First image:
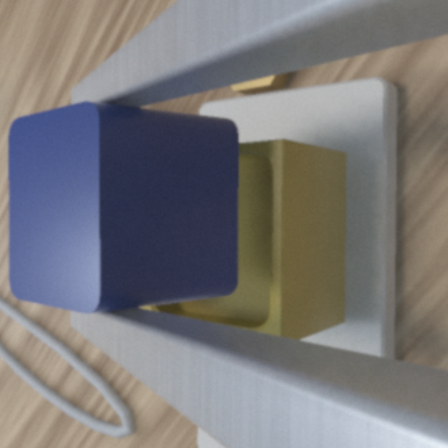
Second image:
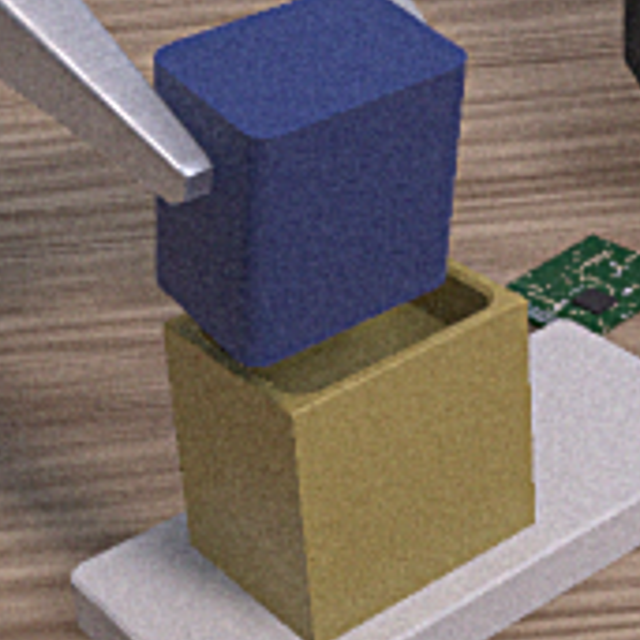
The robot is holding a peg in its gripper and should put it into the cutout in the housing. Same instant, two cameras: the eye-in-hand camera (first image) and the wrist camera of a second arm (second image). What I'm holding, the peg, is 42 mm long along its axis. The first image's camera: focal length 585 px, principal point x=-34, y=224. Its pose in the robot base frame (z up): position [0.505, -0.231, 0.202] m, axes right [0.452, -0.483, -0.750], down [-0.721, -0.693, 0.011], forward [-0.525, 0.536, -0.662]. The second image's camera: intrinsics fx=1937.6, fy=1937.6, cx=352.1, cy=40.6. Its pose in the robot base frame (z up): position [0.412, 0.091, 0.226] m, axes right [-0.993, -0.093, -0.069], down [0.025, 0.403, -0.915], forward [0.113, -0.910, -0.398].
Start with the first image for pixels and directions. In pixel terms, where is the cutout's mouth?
x=205, y=240
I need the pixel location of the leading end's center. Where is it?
x=183, y=207
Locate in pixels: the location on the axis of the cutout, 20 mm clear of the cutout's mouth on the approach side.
x=164, y=242
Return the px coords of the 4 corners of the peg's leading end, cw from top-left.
x=137, y=131, x=238, y=115, x=238, y=298, x=138, y=284
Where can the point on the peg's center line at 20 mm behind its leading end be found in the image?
x=125, y=208
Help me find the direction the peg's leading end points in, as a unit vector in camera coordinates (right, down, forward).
[0.86, -0.02, 0.51]
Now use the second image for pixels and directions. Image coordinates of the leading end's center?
x=301, y=276
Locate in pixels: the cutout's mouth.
x=344, y=309
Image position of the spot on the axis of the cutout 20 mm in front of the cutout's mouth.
x=335, y=203
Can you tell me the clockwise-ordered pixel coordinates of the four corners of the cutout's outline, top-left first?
x=187, y=321, x=385, y=233, x=500, y=297, x=296, y=397
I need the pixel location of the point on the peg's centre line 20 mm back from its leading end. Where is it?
x=306, y=174
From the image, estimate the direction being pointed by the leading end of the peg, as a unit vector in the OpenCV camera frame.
[-0.05, 0.85, 0.52]
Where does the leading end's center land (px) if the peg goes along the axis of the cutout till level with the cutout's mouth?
x=306, y=329
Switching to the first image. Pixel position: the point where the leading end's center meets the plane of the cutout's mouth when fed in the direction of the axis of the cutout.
x=203, y=208
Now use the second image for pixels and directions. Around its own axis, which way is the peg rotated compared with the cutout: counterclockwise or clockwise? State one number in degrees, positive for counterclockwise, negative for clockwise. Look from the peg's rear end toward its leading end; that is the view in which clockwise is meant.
0
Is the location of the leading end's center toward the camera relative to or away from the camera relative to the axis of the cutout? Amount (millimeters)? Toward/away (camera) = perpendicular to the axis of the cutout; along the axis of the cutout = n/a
5.2 mm toward
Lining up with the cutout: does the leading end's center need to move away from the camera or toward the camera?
Away
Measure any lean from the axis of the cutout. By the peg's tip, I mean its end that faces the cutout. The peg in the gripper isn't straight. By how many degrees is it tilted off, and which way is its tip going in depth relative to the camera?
8°, tip away from the camera
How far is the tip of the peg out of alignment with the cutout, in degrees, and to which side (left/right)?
6 degrees, left
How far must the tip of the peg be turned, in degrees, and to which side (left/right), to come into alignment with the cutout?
6 degrees, right
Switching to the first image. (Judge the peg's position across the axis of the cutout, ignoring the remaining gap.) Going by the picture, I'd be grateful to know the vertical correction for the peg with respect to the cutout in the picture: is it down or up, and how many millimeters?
Down, 8.3 mm
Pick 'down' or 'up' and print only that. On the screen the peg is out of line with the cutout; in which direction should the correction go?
down
